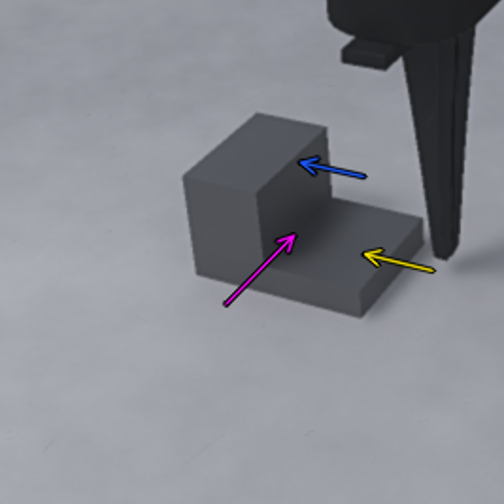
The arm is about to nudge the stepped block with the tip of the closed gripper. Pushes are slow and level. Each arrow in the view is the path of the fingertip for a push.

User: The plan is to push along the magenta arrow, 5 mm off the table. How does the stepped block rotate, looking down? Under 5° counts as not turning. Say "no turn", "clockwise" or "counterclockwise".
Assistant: no turn
